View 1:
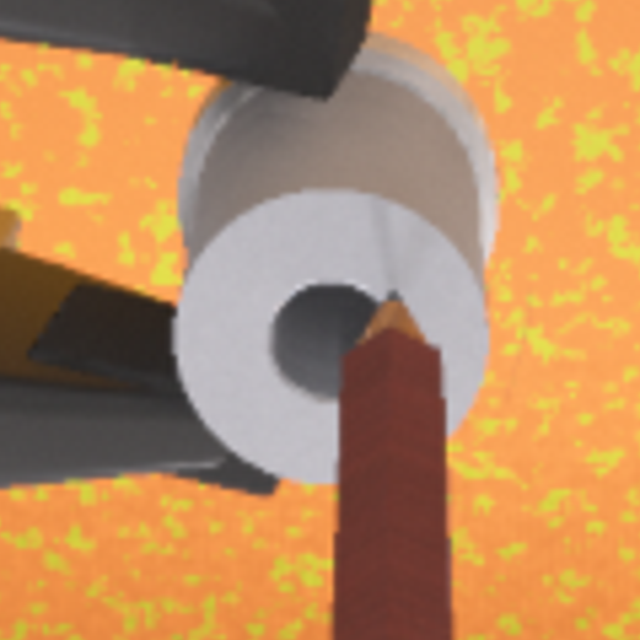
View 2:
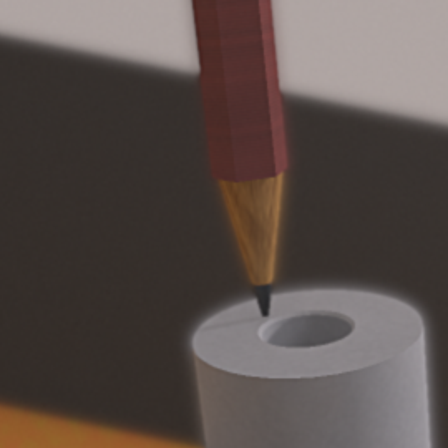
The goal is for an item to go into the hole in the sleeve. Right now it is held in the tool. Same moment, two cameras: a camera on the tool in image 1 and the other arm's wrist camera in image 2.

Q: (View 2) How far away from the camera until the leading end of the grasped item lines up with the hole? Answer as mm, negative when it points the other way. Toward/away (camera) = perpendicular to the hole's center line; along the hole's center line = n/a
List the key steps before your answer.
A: View 2: leading end at (265,315), hole at (306,328)
View 1: leading end at (393,296), hole at (331,341)
Let g be the gap along the axis, d the offset away from view 2's camera, and s the offset to the right in view 2
s ≈ -3.8 mm
In view 2 it looks 1.6 mm out along the axis: 0.93 g + 0.37 d + 0.01 s = 1.6
In view 1 it looks 4.1 mm across the axis (right is positive): 1.0 d - 0.04 s = 4.1
Solving: g = 0.2 mm, d = 3.9 mm
Final answer: -3.9
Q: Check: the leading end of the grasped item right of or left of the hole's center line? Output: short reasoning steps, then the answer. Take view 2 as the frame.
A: Leading end at (265,315), hole at (306,328)
Gap along the axis ≈ 0.2 mm
Pushed straight in, it lands at (265,317)
Its miss has a component of 39.4 px left
Scale that way ≈ 10.48 px/mm
Offset = 39.4 / 10.48 = 3.8 mm
Final answer: Left
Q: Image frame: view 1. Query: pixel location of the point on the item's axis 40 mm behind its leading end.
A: (393,561)
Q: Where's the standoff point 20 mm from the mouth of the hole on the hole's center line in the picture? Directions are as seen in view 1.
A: (326,465)
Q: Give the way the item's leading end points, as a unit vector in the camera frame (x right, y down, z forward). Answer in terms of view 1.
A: [0.00, -0.55, 0.83]
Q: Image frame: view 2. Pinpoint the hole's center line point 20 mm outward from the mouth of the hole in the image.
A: (286,115)
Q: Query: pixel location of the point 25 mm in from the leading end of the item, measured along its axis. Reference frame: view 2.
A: (237,56)
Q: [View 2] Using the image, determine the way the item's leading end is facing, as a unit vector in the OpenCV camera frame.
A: [0.11, 0.96, 0.27]
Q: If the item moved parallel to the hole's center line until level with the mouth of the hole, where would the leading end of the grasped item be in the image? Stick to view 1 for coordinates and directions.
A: (393,295)
